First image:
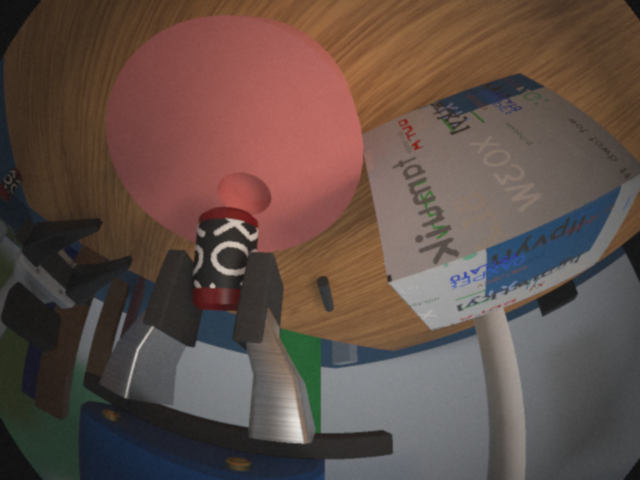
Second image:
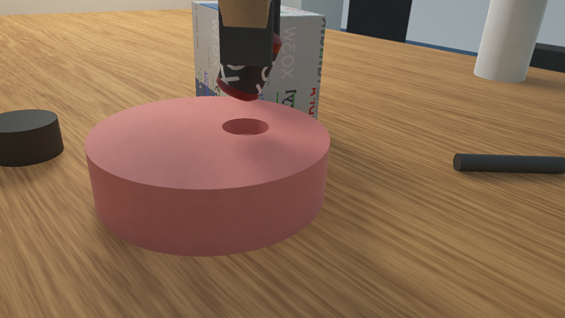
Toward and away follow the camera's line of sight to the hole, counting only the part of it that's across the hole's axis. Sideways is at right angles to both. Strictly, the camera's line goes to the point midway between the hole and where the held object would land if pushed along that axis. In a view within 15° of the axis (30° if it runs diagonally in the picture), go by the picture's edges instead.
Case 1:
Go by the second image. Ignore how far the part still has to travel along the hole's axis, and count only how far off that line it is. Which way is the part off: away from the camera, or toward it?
away
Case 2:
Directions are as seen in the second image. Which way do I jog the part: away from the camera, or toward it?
toward
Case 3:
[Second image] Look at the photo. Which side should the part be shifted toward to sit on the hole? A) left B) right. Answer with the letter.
B
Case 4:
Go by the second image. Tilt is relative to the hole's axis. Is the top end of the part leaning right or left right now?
Right
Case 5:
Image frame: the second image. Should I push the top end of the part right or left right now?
Left
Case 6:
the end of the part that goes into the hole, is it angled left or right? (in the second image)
left
